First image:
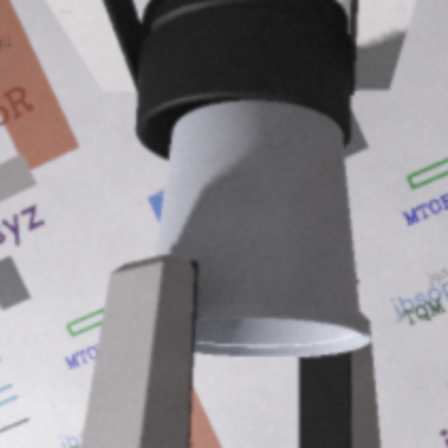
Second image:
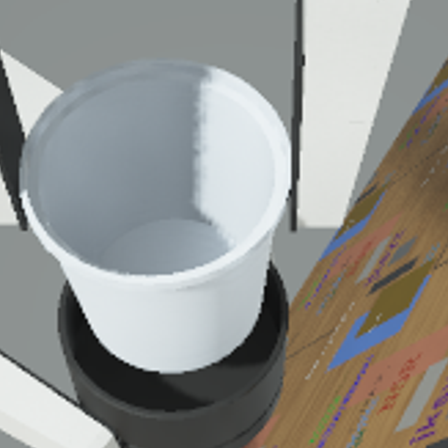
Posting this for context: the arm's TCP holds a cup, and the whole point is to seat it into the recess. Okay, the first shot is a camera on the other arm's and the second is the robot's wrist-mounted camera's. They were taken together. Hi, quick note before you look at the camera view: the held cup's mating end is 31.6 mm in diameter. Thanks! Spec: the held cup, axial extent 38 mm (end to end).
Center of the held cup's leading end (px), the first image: (258, 137)
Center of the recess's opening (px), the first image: (244, 139)
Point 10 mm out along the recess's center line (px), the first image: (243, 189)
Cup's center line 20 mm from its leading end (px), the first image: (255, 239)
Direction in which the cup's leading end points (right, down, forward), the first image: [0.01, -0.94, 0.33]
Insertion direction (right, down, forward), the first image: [0.00, -0.95, 0.31]
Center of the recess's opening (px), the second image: (173, 311)
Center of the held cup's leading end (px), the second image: (173, 292)
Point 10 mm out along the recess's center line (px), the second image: (170, 283)
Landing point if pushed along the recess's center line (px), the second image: (173, 293)
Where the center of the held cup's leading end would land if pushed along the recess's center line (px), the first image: (258, 134)

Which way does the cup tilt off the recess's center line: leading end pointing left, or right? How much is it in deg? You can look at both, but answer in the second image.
1° right

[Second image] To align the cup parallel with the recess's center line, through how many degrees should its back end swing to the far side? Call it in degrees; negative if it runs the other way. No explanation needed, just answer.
0

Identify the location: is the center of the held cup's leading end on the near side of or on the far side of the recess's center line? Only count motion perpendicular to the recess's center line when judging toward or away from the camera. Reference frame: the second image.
Far side

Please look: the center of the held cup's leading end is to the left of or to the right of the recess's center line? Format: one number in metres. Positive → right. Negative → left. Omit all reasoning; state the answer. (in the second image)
0.0004

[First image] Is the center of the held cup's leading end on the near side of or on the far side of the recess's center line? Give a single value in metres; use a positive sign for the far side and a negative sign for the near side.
-0.0025

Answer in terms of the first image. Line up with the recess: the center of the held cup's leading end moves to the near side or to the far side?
Far side

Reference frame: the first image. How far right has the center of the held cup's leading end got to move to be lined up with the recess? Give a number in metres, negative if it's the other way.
-0.0026

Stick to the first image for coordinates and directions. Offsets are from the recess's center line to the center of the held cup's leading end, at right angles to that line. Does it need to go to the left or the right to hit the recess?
left
